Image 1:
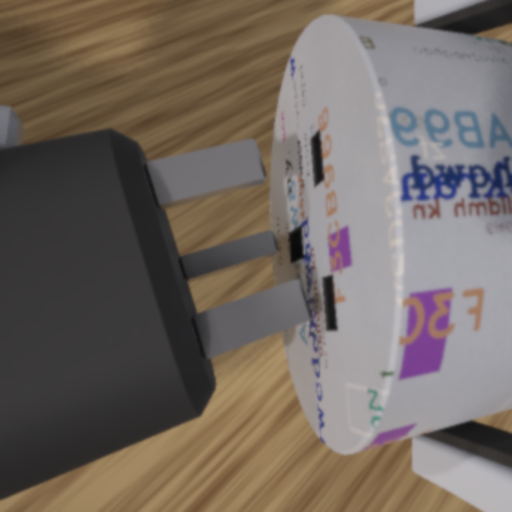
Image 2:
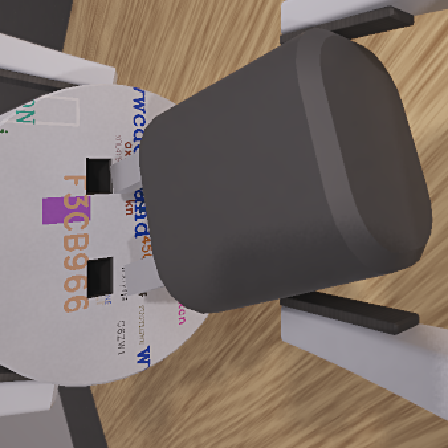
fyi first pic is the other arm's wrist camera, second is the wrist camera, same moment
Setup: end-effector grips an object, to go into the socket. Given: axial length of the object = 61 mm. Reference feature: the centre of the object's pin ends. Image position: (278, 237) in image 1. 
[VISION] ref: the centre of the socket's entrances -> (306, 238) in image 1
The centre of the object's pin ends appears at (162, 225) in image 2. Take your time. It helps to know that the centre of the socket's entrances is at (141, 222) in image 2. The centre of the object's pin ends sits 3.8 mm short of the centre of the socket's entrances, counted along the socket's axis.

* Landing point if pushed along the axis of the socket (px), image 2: (153, 225)
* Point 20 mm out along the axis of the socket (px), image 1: (168, 248)
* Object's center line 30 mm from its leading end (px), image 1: (63, 302)
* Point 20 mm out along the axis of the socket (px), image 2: (189, 221)
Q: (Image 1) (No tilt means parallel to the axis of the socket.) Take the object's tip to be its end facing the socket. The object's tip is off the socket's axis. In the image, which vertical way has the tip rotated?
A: Up
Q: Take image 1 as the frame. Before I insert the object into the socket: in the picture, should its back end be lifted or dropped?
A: Lifted
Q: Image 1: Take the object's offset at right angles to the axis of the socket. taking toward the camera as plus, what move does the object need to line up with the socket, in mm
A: +3.3 mm
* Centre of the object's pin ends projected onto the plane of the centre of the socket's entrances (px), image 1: (301, 235)
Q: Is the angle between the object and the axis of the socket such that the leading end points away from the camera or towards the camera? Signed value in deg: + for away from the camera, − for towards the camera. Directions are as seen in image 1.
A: -6
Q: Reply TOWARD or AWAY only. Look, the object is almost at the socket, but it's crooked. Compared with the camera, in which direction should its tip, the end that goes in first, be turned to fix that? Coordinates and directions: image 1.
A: AWAY
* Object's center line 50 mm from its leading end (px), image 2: (331, 159)
